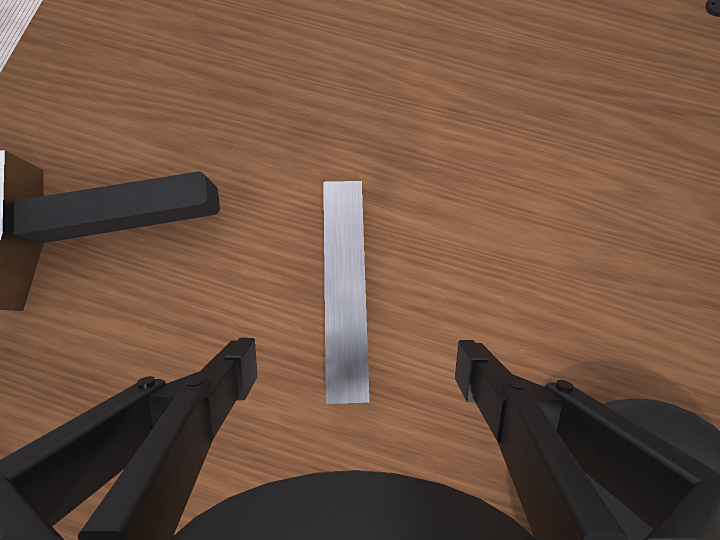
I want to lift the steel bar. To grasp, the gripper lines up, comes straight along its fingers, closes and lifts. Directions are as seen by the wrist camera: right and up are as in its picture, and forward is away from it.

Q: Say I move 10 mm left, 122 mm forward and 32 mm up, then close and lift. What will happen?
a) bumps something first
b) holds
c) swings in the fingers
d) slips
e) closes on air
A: b

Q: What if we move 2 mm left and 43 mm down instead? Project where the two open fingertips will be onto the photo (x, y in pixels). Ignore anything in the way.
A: [252, 462] and [451, 463]

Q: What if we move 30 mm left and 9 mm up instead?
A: [183, 336] and [383, 338]

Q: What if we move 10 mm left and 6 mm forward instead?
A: [238, 354] and [429, 355]

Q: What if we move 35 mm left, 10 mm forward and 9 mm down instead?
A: [186, 371] and [372, 373]
